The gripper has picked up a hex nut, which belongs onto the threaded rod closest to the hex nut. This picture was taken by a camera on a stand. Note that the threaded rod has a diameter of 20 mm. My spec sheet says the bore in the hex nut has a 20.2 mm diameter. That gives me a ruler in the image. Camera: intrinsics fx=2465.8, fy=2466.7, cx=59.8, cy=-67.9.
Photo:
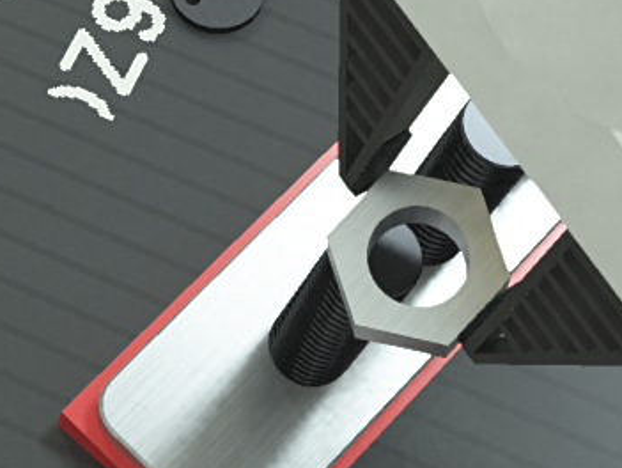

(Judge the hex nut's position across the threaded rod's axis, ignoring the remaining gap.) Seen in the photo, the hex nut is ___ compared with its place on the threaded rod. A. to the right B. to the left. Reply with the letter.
A

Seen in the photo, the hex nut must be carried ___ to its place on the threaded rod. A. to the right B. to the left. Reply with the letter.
B

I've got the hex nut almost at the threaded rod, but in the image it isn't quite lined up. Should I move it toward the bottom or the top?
top

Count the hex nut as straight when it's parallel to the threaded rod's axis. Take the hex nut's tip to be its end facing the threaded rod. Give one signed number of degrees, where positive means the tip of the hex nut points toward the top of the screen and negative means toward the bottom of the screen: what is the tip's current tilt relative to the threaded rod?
9

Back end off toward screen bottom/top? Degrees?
Toward screen bottom, 9°

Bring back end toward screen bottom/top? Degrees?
Toward screen top, 9°

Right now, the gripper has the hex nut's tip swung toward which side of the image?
Right
